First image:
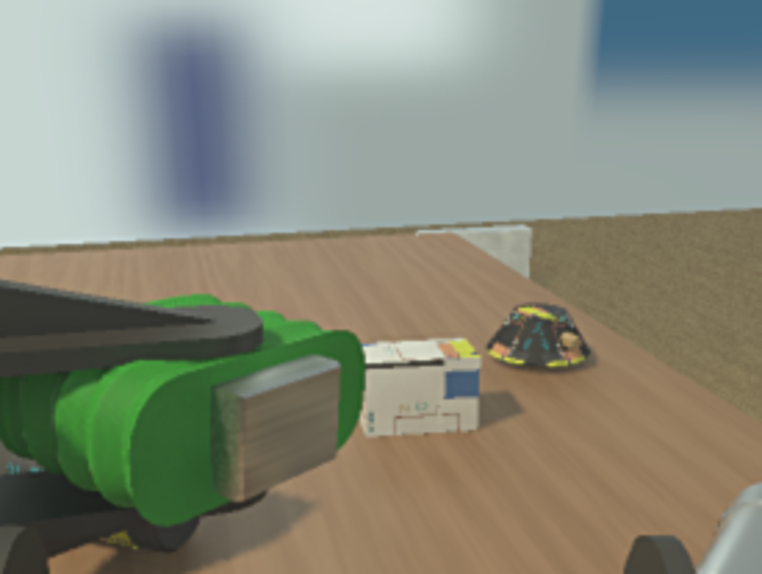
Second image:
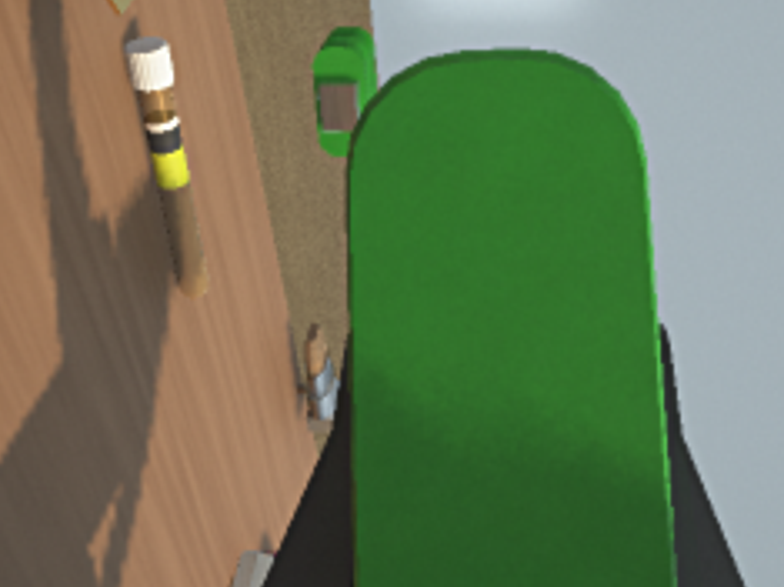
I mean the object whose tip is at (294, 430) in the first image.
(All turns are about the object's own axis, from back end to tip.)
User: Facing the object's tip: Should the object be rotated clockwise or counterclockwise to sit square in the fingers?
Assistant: counterclockwise
